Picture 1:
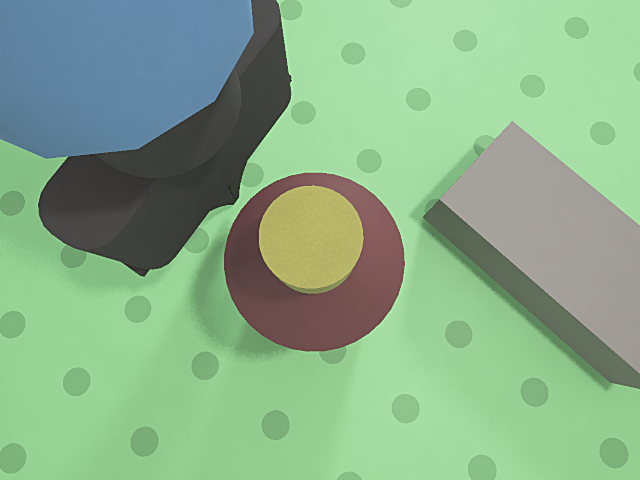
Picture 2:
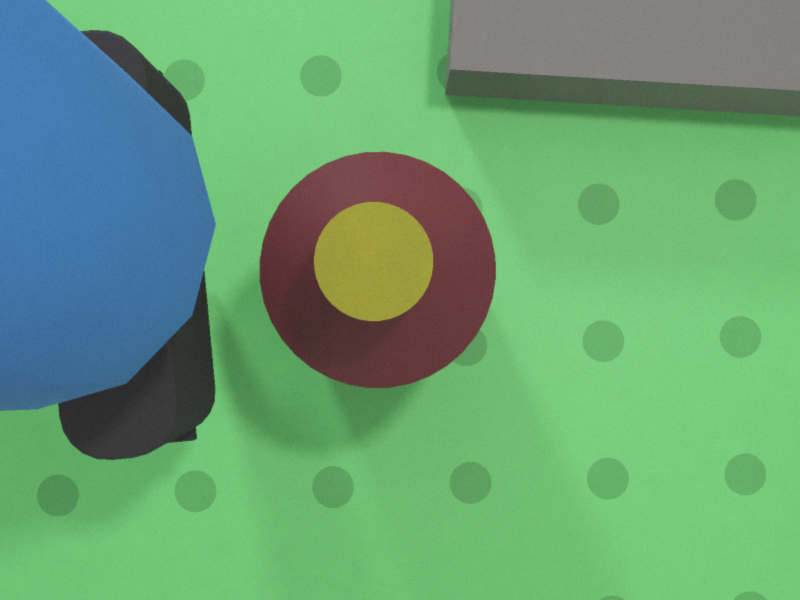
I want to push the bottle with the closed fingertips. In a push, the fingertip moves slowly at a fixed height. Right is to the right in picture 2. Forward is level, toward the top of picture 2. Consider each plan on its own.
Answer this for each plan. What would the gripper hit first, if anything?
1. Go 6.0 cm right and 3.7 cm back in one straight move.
The bottle
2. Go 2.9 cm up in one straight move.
Nothing
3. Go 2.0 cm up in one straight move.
Nothing
